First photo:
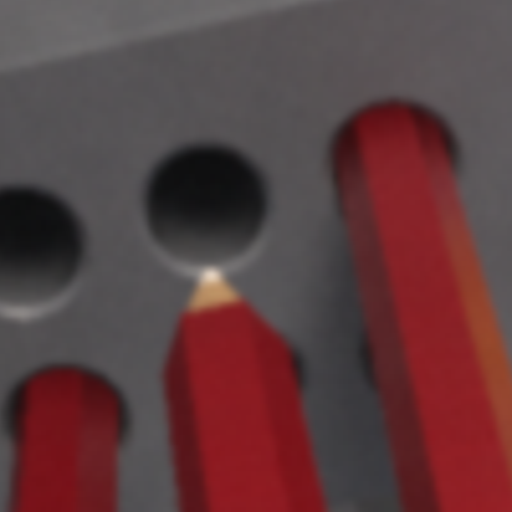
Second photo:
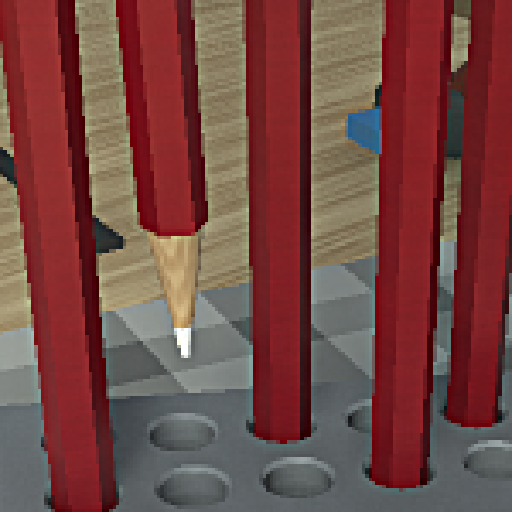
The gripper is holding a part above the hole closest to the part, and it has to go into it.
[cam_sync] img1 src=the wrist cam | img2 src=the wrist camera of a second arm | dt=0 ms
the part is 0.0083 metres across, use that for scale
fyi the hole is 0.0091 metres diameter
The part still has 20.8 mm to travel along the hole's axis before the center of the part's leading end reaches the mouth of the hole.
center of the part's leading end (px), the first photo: [210, 277]
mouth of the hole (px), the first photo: [205, 210]
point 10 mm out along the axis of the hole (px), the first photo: [208, 251]
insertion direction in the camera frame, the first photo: [-0.02, -0.52, 0.85]
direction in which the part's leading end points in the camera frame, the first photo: [-0.05, -0.49, 0.87]
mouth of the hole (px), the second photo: [193, 486]
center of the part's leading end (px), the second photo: [185, 355]
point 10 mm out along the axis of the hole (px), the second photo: [189, 422]
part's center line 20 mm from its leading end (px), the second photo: [172, 208]
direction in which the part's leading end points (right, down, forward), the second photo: [-0.04, 0.80, 0.60]
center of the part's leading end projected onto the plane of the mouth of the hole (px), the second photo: [192, 492]
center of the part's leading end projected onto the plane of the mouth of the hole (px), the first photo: [204, 188]
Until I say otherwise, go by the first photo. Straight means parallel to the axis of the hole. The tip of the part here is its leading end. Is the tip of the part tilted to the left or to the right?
The tip is tilted to the left.
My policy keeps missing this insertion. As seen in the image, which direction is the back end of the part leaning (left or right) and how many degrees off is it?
Right, 2 degrees
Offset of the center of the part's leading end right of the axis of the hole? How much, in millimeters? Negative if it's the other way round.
0.0
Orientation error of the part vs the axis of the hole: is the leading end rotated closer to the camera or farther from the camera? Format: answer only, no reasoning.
farther
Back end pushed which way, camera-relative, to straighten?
Away from the camera.
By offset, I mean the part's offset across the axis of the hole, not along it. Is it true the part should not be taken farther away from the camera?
No
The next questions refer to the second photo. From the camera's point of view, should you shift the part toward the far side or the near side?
The far side
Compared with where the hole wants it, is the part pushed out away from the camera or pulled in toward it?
Pulled in
